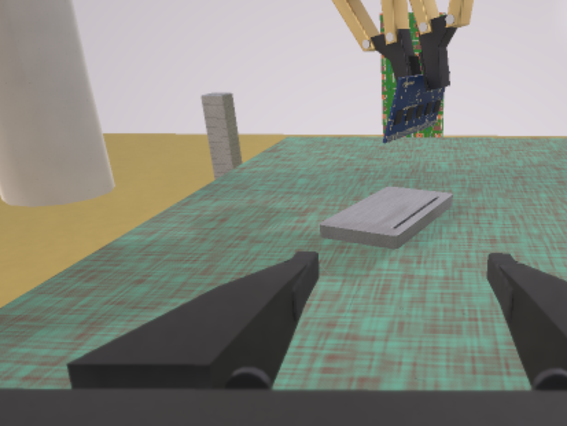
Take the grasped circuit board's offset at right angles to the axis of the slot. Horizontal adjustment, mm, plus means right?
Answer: 4.0 mm

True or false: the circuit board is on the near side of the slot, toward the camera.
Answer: True

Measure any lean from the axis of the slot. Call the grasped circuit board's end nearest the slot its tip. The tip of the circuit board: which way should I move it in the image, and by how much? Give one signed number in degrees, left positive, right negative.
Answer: -15.6°

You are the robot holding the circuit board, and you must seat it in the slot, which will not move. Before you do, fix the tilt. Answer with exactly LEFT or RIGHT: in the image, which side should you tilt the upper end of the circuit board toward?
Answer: LEFT

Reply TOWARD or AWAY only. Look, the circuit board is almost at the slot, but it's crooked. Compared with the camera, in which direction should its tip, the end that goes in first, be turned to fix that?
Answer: TOWARD

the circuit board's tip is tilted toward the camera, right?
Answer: no
